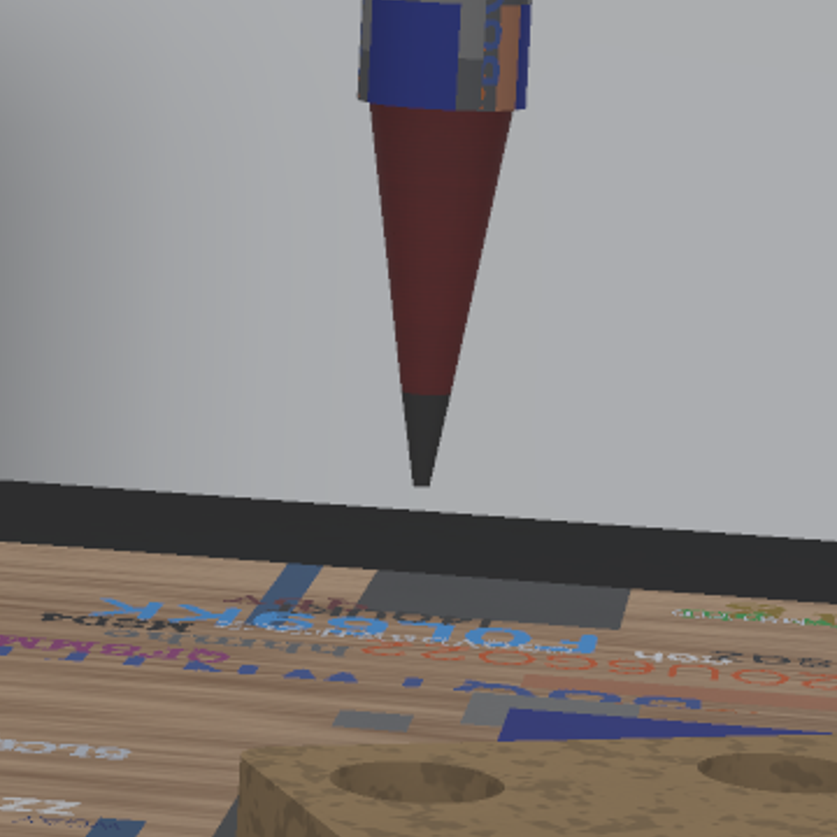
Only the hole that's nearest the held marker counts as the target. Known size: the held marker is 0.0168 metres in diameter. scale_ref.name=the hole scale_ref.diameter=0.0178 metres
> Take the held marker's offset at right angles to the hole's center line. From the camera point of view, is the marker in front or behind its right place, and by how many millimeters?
Behind, 5.7 mm
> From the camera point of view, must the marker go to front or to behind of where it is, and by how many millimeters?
To front, 5.7 mm
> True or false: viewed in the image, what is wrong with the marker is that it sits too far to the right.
False
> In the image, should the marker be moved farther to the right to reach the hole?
Yes
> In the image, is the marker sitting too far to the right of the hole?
No
